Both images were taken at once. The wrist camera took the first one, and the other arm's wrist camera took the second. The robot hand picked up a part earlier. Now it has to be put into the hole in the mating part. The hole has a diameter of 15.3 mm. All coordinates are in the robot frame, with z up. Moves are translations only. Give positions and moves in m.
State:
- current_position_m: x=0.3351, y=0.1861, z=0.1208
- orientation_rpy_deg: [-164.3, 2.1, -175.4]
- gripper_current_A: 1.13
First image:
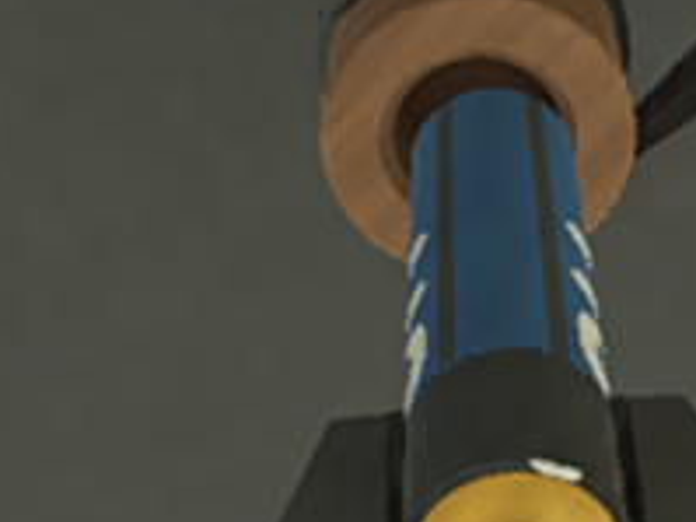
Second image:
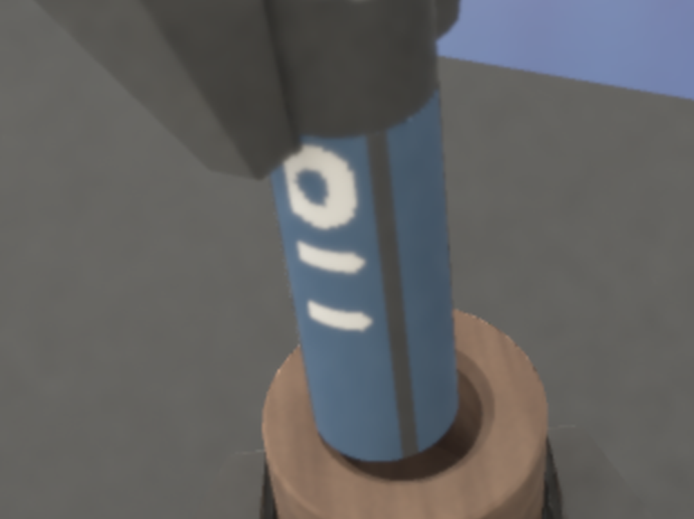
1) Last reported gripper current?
1.13 A

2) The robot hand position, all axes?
x=0.3351, y=0.1861, z=0.1208

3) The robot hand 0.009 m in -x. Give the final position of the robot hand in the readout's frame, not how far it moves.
x=0.3261, y=0.1861, z=0.1208
